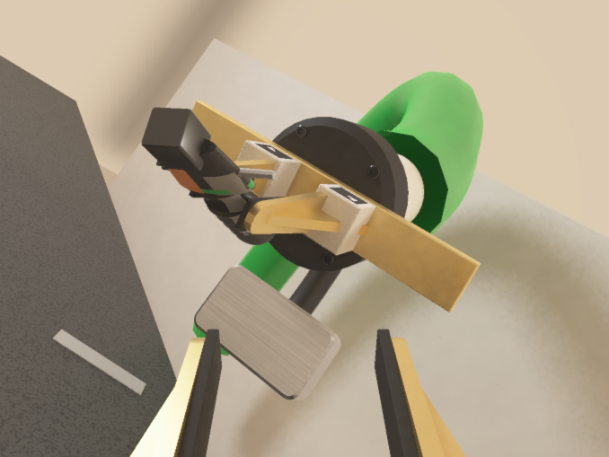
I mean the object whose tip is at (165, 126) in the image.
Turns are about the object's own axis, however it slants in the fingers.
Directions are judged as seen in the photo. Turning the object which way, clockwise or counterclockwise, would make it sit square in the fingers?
clockwise

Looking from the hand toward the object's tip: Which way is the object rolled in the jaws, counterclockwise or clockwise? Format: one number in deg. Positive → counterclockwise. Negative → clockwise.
-25
